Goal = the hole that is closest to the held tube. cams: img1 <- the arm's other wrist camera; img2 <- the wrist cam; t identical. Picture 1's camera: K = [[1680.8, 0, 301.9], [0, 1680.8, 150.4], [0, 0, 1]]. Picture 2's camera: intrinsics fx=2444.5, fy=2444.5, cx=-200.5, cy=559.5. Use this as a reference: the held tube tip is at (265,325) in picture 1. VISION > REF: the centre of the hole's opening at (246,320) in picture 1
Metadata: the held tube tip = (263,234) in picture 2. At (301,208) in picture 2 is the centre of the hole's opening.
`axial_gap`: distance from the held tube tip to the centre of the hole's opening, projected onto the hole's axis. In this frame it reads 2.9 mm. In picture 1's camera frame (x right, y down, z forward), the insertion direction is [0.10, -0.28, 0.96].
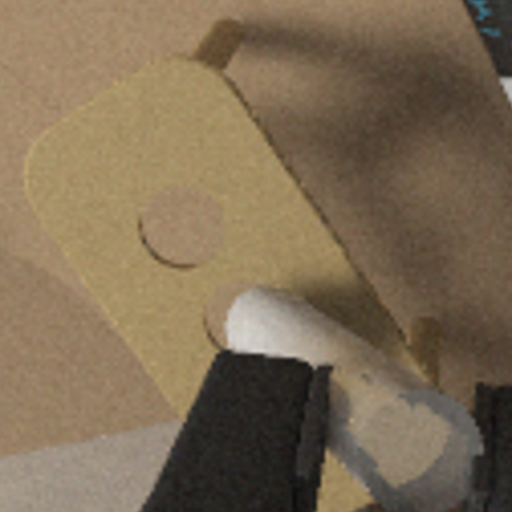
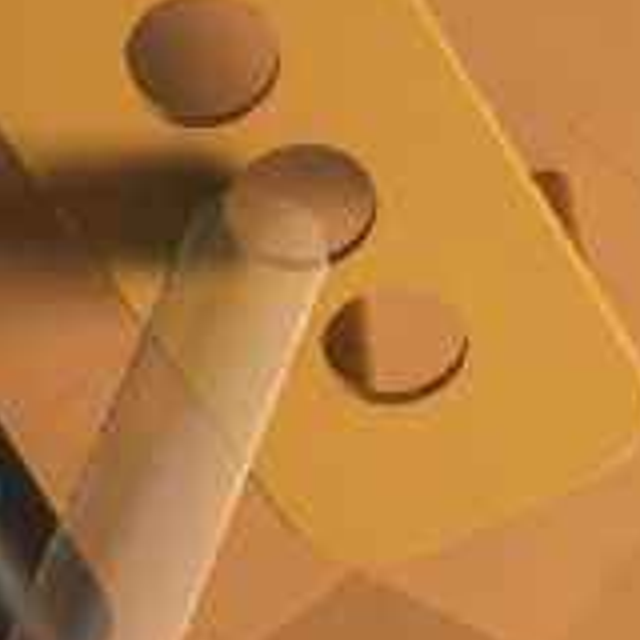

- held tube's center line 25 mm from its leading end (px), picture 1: (302,356)
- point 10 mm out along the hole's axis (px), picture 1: (235,350)
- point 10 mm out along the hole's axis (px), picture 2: (305,281)
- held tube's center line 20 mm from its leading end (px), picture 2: (181,431)
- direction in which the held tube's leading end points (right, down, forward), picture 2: [0.39, -0.76, 0.52]
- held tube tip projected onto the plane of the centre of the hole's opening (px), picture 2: (262,214)
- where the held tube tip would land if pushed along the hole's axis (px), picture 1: (268,317)
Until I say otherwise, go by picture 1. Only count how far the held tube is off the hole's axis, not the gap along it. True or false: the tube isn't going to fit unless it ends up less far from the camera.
False
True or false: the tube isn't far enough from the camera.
True
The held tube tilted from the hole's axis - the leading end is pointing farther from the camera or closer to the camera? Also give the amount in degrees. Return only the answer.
19° farther
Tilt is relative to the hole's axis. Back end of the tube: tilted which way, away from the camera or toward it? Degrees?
Toward the camera, 19°
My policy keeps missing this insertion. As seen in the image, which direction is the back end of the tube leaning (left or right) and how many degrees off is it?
Right, 11 degrees
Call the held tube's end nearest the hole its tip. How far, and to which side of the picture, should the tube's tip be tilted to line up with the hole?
11° to the right
